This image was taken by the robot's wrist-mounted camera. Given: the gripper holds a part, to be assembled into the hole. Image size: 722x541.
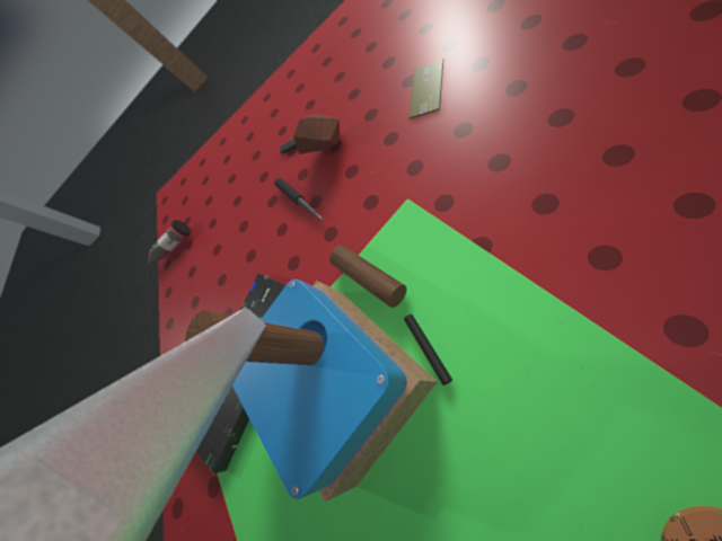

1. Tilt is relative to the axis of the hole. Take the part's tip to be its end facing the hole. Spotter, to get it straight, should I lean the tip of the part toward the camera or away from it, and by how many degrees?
Away from the camera, 2°
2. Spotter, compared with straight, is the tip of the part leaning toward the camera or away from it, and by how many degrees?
Toward the camera, 2°
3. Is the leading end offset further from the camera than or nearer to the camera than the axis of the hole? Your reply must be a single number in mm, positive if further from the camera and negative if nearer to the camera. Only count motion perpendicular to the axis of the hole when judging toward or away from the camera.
-2.3
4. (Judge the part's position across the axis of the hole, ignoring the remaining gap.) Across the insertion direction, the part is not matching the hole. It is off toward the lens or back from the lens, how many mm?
Toward the lens, 2.3 mm.
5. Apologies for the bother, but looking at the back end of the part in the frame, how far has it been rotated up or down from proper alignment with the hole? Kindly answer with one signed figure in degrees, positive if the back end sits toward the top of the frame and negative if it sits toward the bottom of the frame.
-2°
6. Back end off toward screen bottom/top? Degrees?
Toward screen bottom, 2°
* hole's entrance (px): (310, 340)
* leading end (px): (310, 348)
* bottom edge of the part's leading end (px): (307, 365)
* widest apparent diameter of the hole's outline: 41 px
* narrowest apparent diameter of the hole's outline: 30 px
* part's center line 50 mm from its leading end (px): (242, 339)
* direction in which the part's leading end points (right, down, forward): [0.53, 0.29, 0.80]
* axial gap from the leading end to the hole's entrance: 0.7 mm
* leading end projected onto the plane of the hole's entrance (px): (311, 348)
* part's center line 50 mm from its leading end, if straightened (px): (246, 336)
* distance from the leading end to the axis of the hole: 5.0 mm
